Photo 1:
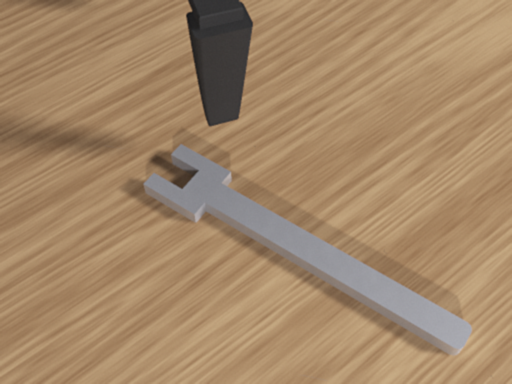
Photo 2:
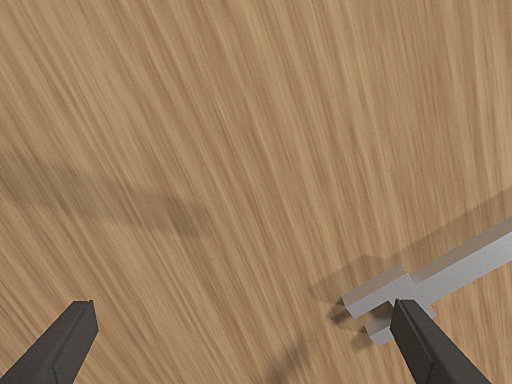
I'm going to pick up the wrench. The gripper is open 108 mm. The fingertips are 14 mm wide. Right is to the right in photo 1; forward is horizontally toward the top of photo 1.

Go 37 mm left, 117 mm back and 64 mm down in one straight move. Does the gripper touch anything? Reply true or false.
true
